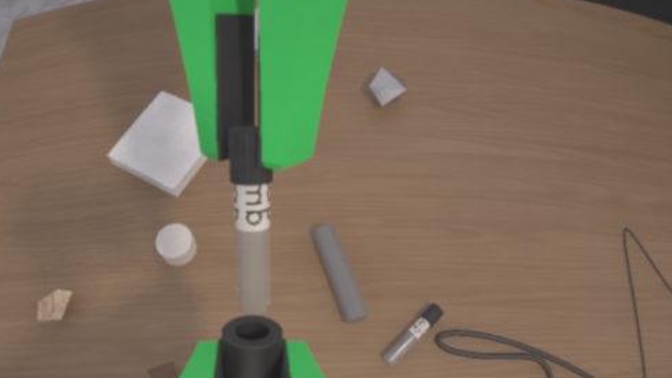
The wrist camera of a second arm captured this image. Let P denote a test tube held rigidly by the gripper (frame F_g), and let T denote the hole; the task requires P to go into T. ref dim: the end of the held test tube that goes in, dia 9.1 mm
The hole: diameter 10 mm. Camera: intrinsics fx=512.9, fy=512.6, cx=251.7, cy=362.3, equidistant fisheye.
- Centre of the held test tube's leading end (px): [253, 307]
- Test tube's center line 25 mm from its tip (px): [252, 227]
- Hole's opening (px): [252, 330]
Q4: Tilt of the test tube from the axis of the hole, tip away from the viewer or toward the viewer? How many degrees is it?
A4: 1° toward
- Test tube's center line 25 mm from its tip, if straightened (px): [254, 227]
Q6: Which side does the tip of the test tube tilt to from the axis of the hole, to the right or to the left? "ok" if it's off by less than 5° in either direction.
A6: ok
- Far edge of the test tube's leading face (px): [253, 300]
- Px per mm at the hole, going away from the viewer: 1.8
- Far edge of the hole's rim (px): [252, 321]
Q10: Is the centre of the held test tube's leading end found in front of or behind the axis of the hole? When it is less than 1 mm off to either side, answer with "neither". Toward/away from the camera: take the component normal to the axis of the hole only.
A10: Behind
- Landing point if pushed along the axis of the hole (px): [253, 323]
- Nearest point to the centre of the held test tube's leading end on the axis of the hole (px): [252, 314]
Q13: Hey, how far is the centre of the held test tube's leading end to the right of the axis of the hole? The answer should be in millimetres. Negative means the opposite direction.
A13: +0.5
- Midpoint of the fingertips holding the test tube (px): [256, 159]
